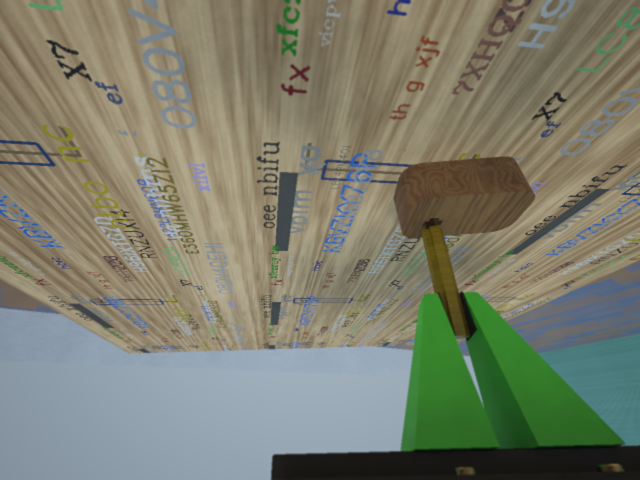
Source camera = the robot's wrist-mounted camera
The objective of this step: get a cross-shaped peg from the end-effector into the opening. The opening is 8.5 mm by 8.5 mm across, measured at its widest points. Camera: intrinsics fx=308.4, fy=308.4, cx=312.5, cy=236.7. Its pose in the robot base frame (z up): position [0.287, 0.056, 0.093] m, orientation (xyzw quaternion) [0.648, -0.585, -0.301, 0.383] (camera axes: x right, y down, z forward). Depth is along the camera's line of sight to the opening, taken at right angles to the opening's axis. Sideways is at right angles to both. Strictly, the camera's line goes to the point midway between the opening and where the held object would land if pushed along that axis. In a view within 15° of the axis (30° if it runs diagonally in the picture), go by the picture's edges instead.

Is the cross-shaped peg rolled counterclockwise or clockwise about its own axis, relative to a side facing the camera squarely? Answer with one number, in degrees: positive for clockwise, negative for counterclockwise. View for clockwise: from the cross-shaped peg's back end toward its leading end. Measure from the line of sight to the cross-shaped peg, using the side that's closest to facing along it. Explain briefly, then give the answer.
Across its leading end, its midline runs from (422, 231) to (440, 230)
Square to the camera, that would run from (422, 232) to (441, 228)
So it's rolled about 22° clockwise
Answer: 22

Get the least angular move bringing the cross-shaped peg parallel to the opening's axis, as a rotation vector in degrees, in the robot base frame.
[1, 4, 0]

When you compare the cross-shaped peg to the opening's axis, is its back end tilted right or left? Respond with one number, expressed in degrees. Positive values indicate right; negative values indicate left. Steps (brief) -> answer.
Leading end at (431, 230)
30 mm back along its center line: (447, 296)
If it were straight, that would be at (451, 294)
The difference has a component of 4.5 px left
At about 2.7 px/mm, that's 4.5 / 2.7 = 1.7 mm
Its back end leans asin(1.7 / 30) = 3° that way, so its leading end points right
Answer: -3

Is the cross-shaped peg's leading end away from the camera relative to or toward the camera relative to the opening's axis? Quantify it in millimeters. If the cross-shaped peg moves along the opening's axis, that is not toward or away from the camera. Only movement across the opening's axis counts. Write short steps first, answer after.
Leading end at (431, 230), opening at (432, 223)
Gap along the axis ≈ 2.0 mm
Pushed straight in, it lands at (430, 227)
Its miss has a component of 2.9 px away from the camera
Scale that way ≈ 1.13 px/mm
Offset = 2.9 / 1.13 = 2.6 mm
Answer: 2.6 mm away

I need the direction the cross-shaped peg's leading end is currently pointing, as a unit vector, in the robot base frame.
[0.07, -0.02, -1.00]

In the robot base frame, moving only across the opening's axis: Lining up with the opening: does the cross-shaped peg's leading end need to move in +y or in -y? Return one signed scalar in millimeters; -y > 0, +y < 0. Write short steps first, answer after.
Move right ≈ 1.1 mm, along [0.56, -0.83, 0.00]
Move away from the camera ≈ -2.5 mm, along [-0.83, -0.56, 0.00]
y: 1.1 × -0.83 + -2.5 × -0.56 = 0.5 mm
Answer: -0.5

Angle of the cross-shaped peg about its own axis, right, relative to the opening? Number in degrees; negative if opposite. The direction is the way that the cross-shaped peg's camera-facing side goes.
0
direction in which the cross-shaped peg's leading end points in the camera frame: [-0.03, -0.88, 0.47]
